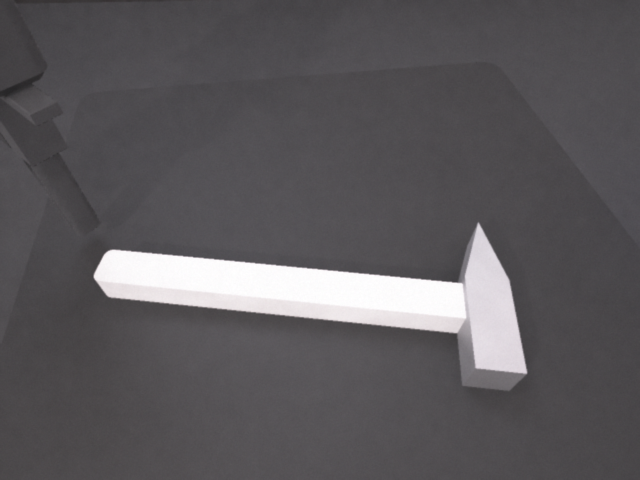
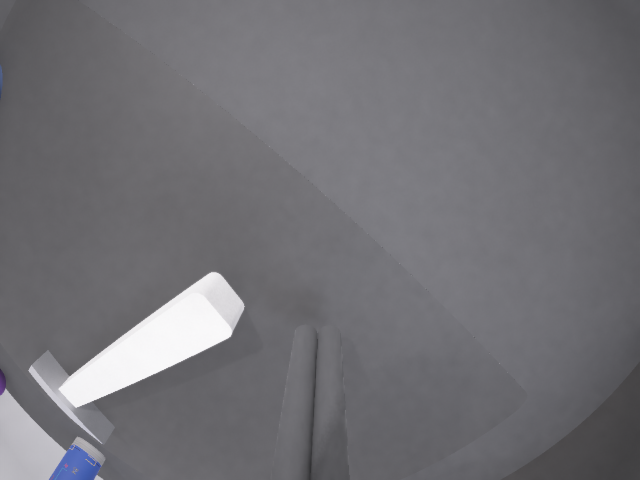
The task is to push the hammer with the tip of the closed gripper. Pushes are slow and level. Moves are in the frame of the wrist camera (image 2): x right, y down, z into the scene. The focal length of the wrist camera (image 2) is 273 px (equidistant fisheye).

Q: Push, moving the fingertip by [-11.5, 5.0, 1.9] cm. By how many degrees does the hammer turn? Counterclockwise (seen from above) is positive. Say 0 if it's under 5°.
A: 0

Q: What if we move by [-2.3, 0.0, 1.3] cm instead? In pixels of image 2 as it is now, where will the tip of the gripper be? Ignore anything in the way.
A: [264, 327]

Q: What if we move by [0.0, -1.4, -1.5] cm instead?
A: [317, 314]

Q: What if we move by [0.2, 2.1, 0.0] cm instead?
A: [323, 387]
